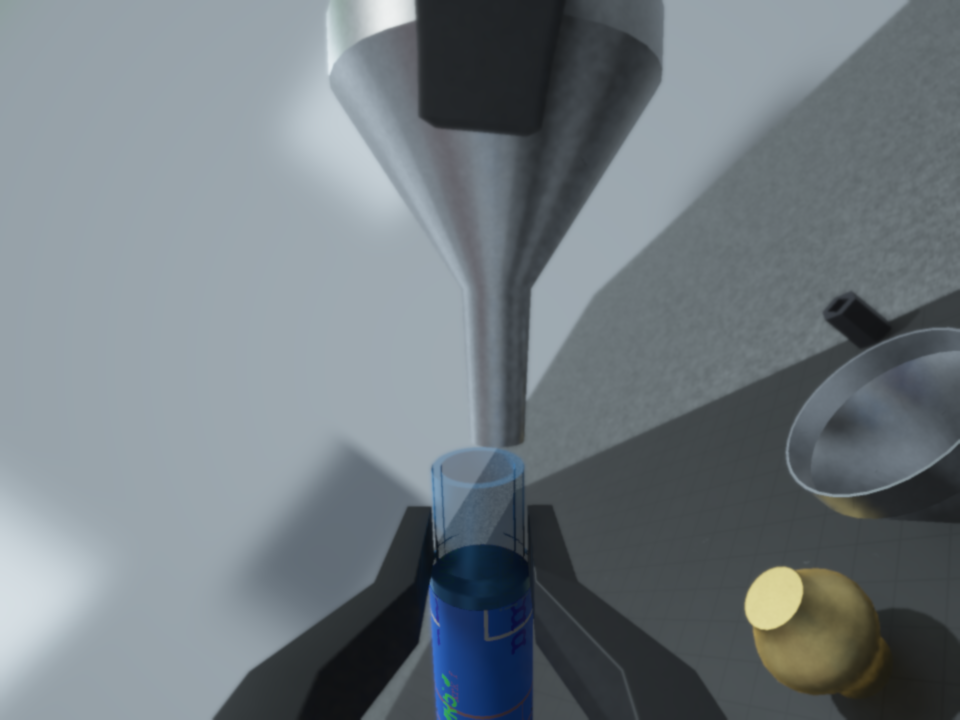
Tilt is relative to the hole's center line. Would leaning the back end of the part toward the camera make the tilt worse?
No

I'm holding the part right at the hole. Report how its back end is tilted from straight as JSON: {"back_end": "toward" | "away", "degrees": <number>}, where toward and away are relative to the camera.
{"back_end": "away", "degrees": 8}

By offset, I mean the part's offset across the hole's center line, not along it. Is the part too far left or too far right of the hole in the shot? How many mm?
Right, 4.4 mm

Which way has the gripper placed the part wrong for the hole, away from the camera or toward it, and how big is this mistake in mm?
Toward the camera, 11.6 mm.

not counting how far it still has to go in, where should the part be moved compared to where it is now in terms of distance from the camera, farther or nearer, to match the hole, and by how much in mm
farther, 11.6 mm

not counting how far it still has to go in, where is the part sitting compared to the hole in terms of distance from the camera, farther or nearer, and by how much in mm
nearer, 11.6 mm
